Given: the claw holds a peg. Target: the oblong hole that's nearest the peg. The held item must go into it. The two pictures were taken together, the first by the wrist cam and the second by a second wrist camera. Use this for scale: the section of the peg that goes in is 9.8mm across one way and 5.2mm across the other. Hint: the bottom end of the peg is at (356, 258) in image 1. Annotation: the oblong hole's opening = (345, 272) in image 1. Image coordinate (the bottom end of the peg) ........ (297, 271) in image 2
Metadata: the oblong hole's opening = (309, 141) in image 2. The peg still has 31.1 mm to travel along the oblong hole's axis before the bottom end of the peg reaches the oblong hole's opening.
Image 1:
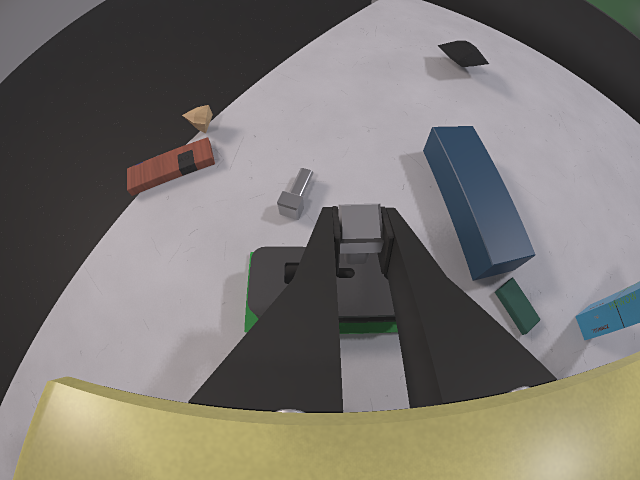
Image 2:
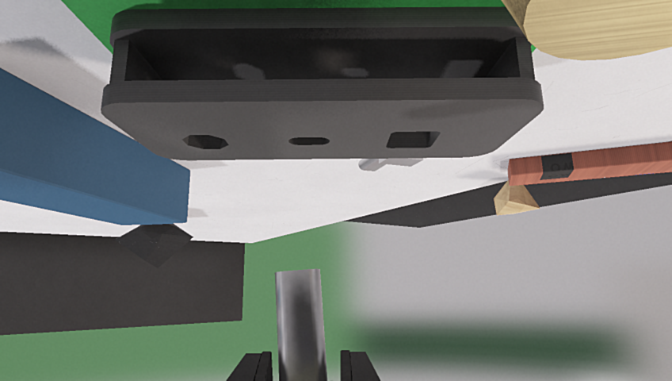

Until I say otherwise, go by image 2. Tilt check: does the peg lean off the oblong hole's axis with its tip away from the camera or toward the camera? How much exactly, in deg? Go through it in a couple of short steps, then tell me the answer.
If it were straight, the peg would be seen about 88° from end-on
It's seen about 85° from end-on
Its tail end leans 88 - 85 = 3° toward the camera, so its tip points away from the camera
So: Away, 3°
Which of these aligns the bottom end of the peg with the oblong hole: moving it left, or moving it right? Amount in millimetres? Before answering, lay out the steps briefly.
Tip at (297, 271), oblong hole at (309, 141)
Gap along the axis ≈ 31.1 mm
Pushed straight in, it lands at (298, 134)
Its miss has a component of 10.7 px left
Scale that way ≈ 4.21 px/mm
Offset = 10.7 / 4.21 = 2.5 mm
So: Right, 2.5 mm
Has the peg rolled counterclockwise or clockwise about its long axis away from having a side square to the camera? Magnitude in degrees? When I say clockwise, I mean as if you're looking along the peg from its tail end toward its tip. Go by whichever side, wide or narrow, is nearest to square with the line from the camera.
Counterclockwise, 5°
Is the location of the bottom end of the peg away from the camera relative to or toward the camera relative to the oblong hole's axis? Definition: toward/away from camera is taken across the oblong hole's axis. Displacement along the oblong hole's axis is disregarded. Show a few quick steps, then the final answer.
Image 2: tip at (297, 271), oblong hole at (309, 141)
Image 1: tip at (356, 258), oblong hole at (345, 272)
Let g be the gap along the axis, d the offset away from image 2's camera, and s the offset to the right in image 2
s ≈ -2.5 mm
In image 2 it looks 27.8 mm out along the axis: 0.94 g + 0.34 d = 27.8
In image 1 it looks 6.9 mm out along the axis: 0.34 g + 0.93 d - 0.16 s = 6.9
Solving: g = 31.2 mm, d = -4.4 mm
So: Toward
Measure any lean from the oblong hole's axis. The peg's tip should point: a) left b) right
b
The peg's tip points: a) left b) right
a
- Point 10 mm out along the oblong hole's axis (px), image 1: (346, 266)
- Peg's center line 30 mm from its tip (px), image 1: (360, 227)
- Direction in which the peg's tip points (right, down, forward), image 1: [0.07, 0.39, 0.92]
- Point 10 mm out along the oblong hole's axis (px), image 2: (309, 181)
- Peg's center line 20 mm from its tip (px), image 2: (302, 371)
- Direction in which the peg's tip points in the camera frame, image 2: [-0.08, -0.96, 0.26]
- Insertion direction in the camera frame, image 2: [-0.01, -0.97, 0.23]
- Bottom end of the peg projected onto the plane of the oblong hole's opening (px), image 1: (349, 281)
